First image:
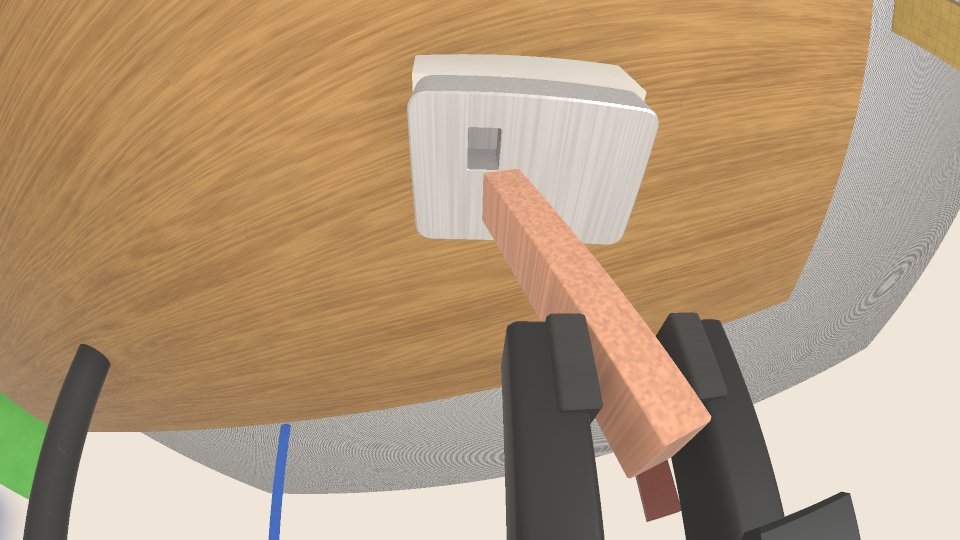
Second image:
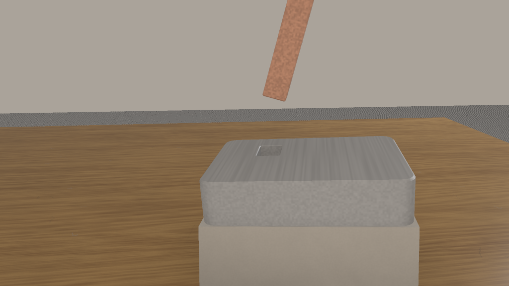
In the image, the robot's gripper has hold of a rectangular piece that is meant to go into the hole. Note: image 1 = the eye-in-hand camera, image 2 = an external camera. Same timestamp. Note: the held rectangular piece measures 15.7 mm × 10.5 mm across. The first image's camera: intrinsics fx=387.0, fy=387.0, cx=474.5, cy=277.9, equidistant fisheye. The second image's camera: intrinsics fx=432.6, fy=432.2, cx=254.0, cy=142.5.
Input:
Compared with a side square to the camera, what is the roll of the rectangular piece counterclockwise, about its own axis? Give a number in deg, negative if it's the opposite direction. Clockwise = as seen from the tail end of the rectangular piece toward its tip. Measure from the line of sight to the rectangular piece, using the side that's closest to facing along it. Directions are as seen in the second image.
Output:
-2

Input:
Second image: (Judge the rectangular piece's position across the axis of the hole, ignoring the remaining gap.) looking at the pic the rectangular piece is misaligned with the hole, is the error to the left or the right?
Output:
to the right

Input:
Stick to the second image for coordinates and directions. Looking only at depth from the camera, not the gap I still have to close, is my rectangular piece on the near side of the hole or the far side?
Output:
It's on the near side.

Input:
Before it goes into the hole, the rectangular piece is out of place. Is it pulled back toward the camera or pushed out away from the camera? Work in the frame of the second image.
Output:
Pulled back

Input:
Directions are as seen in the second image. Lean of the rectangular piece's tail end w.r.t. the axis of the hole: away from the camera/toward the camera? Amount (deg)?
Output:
1° away

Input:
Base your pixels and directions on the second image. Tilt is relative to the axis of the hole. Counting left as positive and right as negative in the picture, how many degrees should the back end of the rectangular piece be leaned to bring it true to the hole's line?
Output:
18°

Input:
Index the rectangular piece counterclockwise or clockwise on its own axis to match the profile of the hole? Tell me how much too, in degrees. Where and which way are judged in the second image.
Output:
1° clockwise

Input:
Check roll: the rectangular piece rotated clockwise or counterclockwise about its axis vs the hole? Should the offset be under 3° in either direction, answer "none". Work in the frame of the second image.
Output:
none
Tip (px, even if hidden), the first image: (499, 194)
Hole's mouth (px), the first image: (483, 149)
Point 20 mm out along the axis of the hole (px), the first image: (484, 181)
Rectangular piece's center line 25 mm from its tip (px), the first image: (537, 247)
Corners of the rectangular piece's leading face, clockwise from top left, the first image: (484, 173), (517, 169), (513, 213), (483, 218)
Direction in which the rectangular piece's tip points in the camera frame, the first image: [-0.31, -0.66, 0.69]
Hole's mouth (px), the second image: (269, 150)
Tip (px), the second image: (275, 96)
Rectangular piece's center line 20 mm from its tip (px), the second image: (286, 53)
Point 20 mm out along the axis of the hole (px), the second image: (267, 109)
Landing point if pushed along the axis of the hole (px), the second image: (278, 150)
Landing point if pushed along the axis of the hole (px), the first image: (496, 151)
